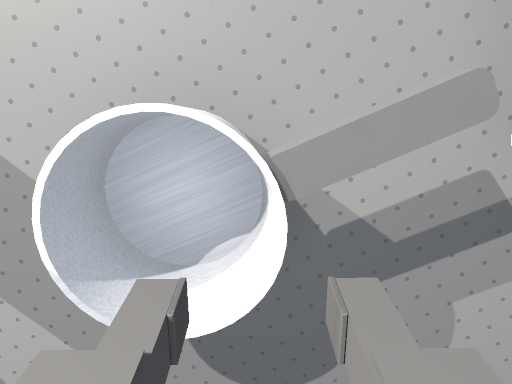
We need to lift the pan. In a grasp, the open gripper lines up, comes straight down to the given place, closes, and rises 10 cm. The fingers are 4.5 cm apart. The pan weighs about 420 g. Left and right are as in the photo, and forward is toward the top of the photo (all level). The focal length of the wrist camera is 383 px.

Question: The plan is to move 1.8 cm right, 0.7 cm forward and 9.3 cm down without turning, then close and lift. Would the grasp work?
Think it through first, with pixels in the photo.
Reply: Open fingertips: (249, 194) and (330, 194)
Their height above the table: 1.6 cm
Way in: clear.
The fingers overlap it by 4.5 cm from their tips.
Width at the pads: 0.7 cm
Once gripped, the pads press on it about 10° from head-on.
Weight: about 420 g
Center of mass: (188, 201), 4.6 cm horizontally from the middle of where it's gripped
The pads can hold that.
Answer: Yes.

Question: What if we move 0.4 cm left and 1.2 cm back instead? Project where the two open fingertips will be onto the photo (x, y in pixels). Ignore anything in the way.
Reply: (177, 330) and (312, 330)

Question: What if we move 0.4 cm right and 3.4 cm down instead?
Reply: (211, 253) and (321, 252)

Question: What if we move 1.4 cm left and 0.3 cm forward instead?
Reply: (144, 290) and (284, 289)

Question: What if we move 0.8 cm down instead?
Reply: (191, 287) and (322, 286)
